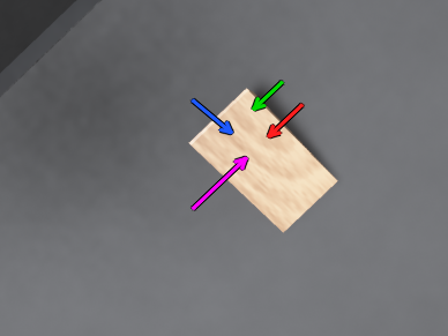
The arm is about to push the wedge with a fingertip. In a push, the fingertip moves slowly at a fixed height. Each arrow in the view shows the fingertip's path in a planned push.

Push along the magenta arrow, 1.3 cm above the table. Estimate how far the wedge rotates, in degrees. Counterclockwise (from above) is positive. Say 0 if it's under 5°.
0
